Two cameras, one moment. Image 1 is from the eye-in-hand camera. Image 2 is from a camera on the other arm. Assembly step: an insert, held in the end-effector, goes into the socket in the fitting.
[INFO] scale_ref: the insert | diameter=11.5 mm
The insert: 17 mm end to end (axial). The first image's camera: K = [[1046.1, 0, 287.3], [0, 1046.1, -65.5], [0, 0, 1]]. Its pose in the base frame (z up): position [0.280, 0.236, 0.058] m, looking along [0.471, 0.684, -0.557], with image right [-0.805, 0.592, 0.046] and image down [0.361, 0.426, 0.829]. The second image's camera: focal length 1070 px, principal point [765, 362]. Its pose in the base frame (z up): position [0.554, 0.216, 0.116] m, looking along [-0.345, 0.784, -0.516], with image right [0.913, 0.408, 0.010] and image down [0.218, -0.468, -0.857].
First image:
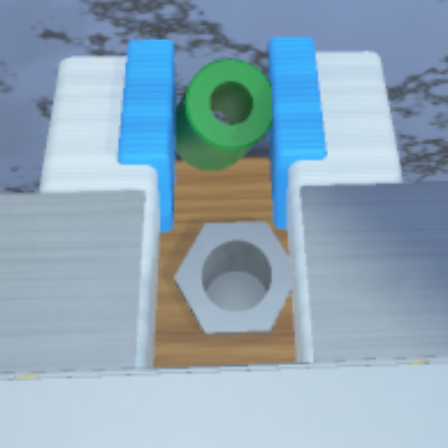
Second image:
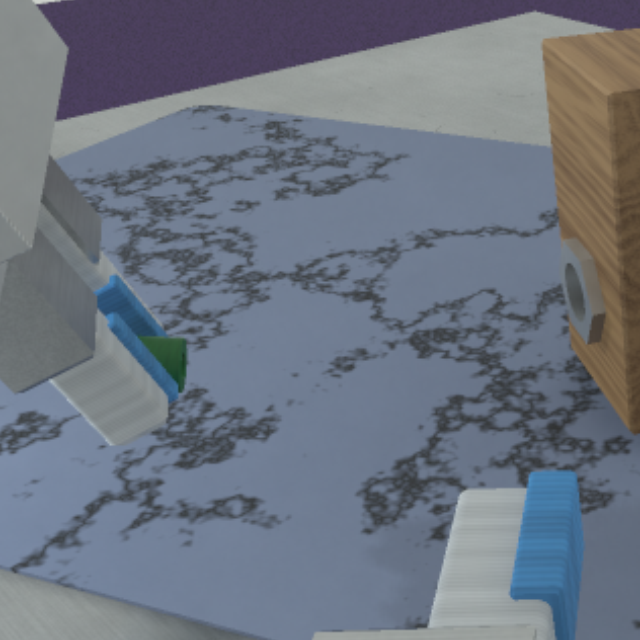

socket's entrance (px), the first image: [236, 275]
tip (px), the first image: [211, 129]
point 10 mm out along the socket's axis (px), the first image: [237, 261]
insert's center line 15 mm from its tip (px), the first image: [228, 107]
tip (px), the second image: [183, 365]
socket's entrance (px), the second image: [574, 292]
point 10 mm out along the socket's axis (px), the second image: [534, 300]
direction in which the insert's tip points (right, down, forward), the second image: [0.93, 0.04, 0.37]
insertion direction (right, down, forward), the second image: [0.89, -0.23, 0.39]
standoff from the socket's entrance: 86 mm
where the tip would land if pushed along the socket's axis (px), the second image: [578, 283]
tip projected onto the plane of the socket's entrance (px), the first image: [216, 296]
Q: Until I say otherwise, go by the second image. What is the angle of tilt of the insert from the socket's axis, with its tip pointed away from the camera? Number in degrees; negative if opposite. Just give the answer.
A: -2
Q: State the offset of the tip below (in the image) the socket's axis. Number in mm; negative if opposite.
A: -2
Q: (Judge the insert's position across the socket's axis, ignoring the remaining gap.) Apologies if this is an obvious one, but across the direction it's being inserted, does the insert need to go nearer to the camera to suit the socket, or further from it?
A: further
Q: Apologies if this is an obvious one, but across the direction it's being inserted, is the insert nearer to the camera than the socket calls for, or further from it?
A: nearer
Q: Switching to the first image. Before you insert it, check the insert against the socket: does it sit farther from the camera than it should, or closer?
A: Closer
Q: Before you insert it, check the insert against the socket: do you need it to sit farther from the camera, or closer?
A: Farther
